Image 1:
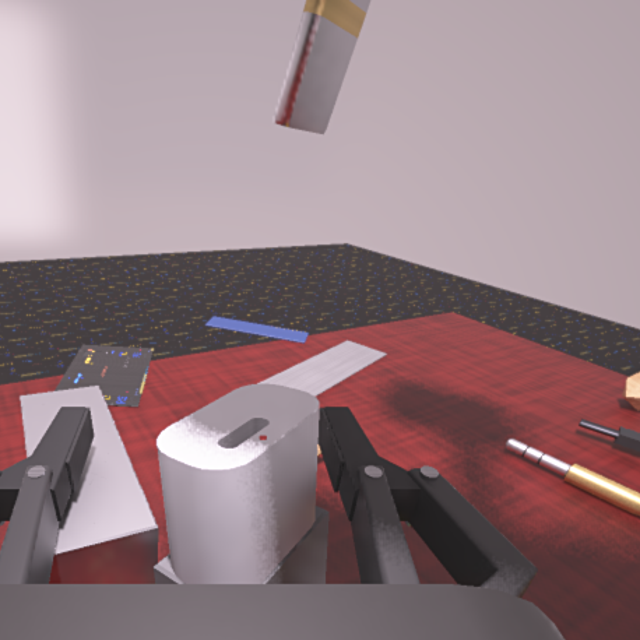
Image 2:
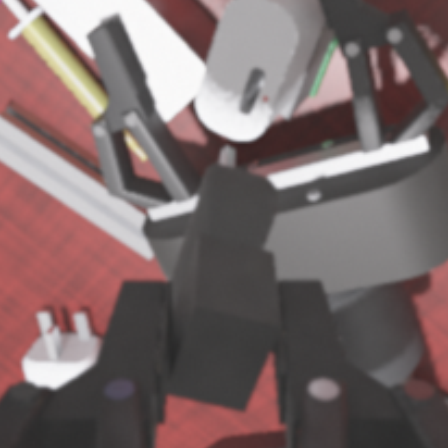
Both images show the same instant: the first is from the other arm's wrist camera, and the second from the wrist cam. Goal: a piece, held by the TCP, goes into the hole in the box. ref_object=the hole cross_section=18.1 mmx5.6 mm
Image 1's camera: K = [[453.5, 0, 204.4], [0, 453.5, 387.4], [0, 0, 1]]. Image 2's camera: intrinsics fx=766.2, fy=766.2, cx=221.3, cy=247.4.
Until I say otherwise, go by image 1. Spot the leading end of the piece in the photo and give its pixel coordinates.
(299, 128)

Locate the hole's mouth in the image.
(244, 432)

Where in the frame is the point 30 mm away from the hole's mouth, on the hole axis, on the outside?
(240, 316)

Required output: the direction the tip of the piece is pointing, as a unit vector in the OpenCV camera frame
[-0.24, 0.80, 0.55]

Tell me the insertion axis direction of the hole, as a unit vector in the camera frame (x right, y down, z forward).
[0.06, 0.92, 0.39]

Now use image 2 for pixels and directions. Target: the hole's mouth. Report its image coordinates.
(251, 92)

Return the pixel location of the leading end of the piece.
(221, 172)

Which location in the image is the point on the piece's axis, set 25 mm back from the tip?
(221, 216)

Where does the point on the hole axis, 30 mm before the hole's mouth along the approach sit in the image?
(221, 116)

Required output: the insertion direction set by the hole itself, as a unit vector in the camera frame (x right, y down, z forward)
[0.35, -0.43, 0.83]

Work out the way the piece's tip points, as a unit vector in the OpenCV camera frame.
[0.00, -0.53, 0.85]

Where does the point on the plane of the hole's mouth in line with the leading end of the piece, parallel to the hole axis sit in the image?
(287, 106)

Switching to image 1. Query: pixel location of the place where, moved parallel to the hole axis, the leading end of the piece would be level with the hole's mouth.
(294, 446)

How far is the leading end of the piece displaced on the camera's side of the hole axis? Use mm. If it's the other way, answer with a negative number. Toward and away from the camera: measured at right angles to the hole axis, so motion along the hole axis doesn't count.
6.8

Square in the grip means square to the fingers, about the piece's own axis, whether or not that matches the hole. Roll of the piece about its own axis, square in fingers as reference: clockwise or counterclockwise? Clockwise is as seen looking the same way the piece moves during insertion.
Clockwise

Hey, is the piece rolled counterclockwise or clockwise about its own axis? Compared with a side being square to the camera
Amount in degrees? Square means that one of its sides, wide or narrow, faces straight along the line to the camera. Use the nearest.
29.1 degrees clockwise

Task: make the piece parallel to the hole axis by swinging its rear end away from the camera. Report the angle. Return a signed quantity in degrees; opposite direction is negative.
9.8

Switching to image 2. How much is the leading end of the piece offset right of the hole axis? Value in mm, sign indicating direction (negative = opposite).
13.3

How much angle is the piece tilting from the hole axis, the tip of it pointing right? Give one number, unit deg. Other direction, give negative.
-20.3

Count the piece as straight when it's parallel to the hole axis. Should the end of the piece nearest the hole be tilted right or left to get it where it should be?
right
